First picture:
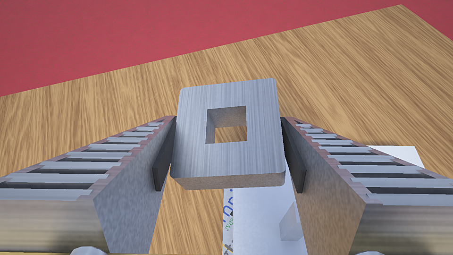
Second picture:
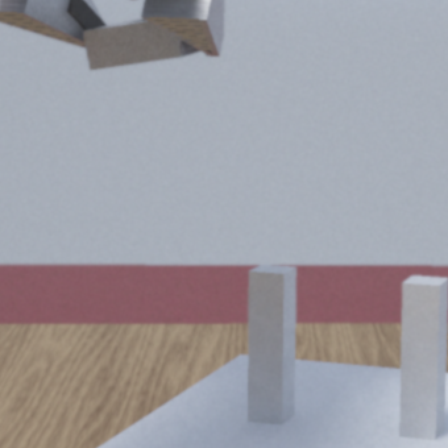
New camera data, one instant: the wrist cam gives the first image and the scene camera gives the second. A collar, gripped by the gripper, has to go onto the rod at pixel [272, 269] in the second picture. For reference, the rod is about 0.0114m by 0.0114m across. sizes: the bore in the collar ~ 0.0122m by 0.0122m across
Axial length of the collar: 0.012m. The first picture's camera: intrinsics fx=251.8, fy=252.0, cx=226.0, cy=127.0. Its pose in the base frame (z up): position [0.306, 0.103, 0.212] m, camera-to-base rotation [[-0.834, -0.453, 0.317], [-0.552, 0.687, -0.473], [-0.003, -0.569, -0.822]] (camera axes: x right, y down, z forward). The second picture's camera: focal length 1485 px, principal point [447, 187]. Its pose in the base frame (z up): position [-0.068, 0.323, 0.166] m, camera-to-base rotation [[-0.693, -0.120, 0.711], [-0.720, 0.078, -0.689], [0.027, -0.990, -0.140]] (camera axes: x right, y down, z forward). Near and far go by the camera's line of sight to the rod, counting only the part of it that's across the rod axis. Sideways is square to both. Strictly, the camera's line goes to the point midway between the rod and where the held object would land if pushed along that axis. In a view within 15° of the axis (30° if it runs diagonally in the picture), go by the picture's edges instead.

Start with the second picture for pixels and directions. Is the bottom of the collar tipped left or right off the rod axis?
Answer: Right
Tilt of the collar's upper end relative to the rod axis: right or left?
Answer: Left
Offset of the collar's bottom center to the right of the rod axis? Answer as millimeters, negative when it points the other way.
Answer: -35.8
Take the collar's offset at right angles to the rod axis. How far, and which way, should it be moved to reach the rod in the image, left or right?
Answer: 35.8 mm right
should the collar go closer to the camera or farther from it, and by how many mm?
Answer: closer to the camera, 19.3 mm
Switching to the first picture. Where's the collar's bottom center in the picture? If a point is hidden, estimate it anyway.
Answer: [232, 142]
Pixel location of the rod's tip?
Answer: [305, 211]
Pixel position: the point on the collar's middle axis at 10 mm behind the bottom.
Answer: [227, 127]
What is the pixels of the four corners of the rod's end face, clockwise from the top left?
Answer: [293, 201], [314, 201], [318, 223], [296, 222]
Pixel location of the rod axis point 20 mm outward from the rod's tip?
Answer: [316, 199]
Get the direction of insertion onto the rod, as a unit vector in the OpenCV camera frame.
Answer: [0.00, 0.57, 0.82]
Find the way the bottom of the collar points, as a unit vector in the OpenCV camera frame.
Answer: [0.18, 0.50, 0.85]
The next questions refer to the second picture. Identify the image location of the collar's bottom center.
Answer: [157, 57]
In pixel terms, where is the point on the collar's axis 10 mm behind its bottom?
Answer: [151, 25]
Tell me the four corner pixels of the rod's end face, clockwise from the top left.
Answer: [248, 271], [261, 264], [296, 267], [283, 273]
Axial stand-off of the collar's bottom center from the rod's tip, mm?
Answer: 63.7 mm
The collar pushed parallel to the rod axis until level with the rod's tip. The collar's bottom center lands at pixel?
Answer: [157, 257]
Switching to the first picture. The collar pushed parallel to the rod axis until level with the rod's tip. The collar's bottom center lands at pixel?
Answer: [230, 202]
